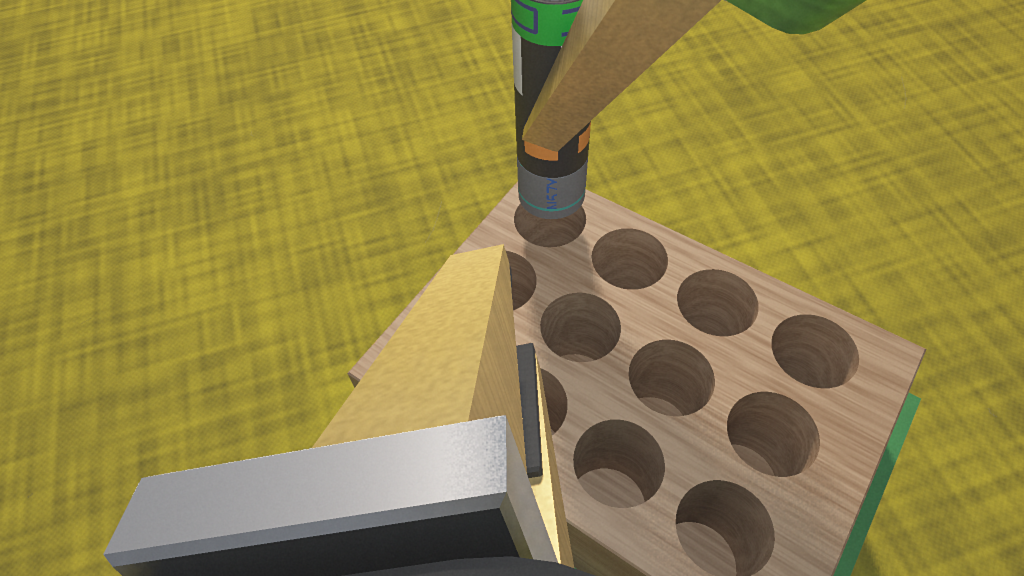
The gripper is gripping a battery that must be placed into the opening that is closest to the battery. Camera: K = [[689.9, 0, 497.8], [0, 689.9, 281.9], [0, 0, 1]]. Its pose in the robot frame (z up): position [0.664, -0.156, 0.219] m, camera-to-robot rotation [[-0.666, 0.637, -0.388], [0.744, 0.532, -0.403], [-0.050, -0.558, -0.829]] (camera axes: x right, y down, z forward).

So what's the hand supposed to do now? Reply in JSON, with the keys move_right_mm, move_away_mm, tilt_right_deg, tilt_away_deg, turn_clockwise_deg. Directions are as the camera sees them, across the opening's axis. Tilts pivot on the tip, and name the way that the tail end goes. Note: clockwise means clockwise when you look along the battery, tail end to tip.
{"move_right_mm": -0.3, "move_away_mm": 0.0, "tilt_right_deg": 0, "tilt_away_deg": 0, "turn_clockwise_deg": 0}
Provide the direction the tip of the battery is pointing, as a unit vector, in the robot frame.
[0.00, 0.00, -1.00]
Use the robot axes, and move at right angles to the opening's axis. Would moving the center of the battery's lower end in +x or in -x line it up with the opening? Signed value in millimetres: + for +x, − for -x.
+0.2
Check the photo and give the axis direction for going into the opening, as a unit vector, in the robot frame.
[0.00, 0.00, -1.00]
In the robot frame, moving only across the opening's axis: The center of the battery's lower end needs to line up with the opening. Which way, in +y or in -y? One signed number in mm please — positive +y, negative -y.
-0.2
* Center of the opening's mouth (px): (549, 218)
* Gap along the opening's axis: 10.4 mm
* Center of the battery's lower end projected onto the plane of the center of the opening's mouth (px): (551, 218)
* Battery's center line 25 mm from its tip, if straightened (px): (552, 126)
